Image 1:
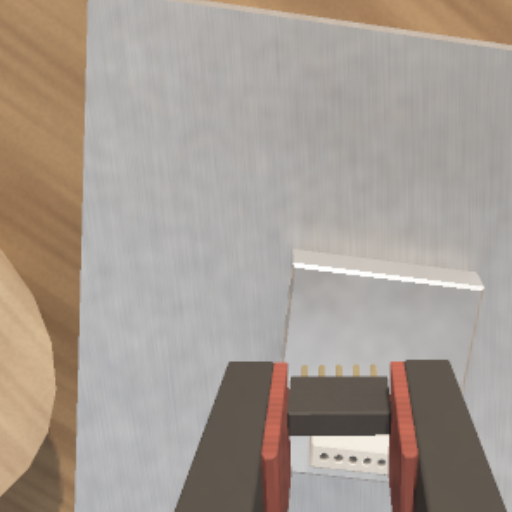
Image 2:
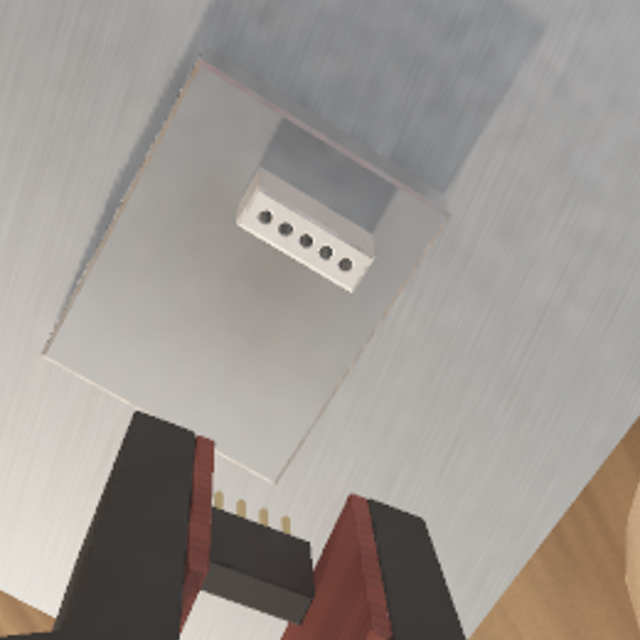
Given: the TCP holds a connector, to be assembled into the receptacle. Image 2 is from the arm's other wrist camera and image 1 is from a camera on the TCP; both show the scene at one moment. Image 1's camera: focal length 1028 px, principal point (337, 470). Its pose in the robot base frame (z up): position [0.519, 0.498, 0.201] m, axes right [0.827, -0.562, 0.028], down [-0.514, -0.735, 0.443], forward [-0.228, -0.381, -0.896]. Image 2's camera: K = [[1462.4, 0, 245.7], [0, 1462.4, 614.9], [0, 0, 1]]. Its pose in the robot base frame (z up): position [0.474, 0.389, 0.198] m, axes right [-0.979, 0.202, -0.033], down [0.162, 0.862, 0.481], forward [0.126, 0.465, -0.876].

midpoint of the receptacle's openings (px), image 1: (352, 460)
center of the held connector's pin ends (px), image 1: (338, 367)
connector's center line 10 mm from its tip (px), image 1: (339, 394)
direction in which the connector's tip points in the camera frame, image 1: [0.00, -0.47, 0.88]
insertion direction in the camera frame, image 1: [-0.03, -0.44, 0.90]
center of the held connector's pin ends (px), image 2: (241, 503)
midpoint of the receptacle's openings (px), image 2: (306, 241)
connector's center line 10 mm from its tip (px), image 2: (241, 544)
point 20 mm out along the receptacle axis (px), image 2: (306, 294)
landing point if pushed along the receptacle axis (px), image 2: (246, 440)
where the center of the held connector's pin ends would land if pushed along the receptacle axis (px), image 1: (335, 329)
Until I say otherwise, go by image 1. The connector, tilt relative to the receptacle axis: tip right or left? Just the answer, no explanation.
right
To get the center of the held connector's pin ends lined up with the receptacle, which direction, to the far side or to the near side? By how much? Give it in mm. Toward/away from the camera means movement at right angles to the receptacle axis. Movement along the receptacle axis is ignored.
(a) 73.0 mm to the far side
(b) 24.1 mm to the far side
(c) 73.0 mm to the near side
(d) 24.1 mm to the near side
b
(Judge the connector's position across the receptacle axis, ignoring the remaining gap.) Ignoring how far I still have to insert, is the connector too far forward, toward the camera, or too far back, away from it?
It's too far forward.
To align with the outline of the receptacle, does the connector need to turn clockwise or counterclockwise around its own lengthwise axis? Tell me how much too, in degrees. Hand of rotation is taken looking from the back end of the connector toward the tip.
8° clockwise
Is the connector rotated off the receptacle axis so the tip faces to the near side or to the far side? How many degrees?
1° to the near side
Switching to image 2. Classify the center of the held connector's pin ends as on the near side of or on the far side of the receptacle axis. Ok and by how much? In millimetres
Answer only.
23.5 mm to the far side
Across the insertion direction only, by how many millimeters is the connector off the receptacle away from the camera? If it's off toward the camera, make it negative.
+23.5 mm
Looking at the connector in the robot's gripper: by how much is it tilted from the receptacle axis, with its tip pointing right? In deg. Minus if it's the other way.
-2
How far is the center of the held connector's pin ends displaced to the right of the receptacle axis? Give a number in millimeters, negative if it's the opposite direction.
-5.5
